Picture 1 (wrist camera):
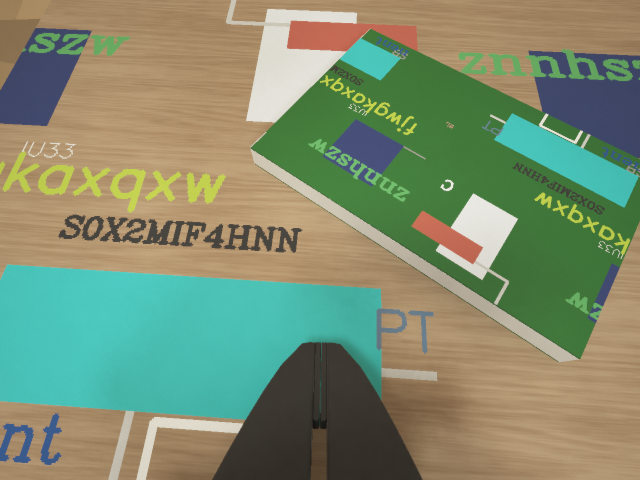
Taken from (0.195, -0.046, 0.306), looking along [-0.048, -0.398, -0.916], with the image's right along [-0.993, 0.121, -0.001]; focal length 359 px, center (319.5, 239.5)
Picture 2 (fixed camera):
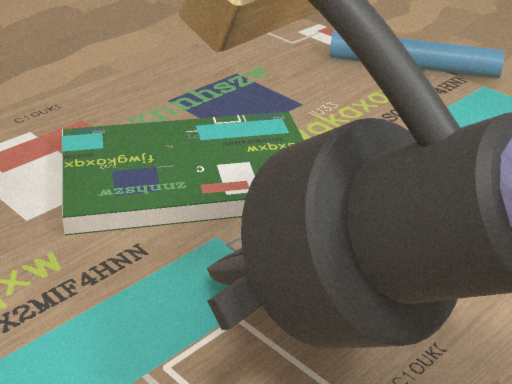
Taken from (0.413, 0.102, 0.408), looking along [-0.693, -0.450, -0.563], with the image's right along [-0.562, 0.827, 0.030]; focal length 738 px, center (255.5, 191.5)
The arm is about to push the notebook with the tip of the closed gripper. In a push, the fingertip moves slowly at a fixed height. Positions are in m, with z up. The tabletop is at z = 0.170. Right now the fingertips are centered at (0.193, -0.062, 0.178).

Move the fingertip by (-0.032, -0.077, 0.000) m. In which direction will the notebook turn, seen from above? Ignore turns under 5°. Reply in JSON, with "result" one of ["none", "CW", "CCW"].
{"result": "CW"}

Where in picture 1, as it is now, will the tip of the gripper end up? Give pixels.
(372, 155)

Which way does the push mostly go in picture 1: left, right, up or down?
up

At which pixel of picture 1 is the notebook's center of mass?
(448, 166)

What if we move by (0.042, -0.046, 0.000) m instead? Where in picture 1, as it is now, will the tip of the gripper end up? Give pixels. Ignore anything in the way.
(199, 239)
